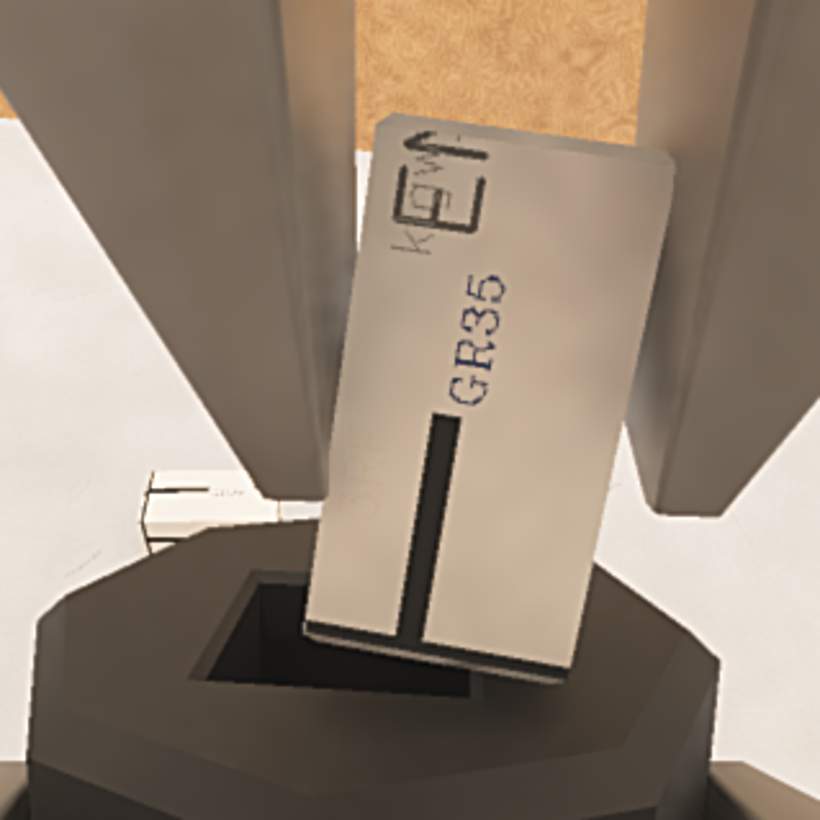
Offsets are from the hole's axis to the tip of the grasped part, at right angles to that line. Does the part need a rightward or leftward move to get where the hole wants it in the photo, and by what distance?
Leftward, 5.4 mm
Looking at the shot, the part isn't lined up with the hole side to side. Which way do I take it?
Left
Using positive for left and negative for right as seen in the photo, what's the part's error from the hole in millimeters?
-5.4 mm
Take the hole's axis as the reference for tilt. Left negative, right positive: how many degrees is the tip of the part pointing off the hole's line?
-8°
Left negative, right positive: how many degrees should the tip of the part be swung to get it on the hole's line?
8°
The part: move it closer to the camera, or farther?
Farther
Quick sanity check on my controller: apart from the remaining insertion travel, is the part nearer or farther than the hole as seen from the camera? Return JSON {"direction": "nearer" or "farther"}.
{"direction": "nearer"}
